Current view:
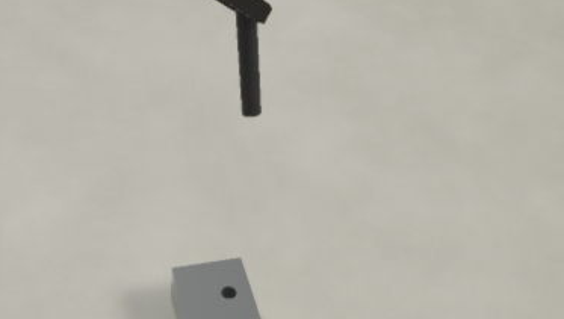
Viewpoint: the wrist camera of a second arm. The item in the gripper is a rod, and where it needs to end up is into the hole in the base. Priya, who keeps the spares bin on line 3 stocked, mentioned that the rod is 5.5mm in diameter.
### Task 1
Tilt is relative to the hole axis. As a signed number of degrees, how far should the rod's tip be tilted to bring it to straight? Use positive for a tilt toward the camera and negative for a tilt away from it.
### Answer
-16°

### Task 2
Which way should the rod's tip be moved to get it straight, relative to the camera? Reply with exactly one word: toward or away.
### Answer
away

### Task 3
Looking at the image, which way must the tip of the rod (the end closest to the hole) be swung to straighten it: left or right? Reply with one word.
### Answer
left

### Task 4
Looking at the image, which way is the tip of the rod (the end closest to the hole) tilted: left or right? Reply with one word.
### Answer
right
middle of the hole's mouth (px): (228, 292)
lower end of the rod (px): (251, 113)
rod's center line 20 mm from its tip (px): (247, 39)
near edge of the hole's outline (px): (227, 298)
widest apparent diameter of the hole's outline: 16 px
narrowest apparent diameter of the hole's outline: 12 px
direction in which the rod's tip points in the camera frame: [0.09, 0.76, 0.64]
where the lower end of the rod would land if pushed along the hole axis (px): (227, 293)
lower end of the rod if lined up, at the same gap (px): (253, 112)
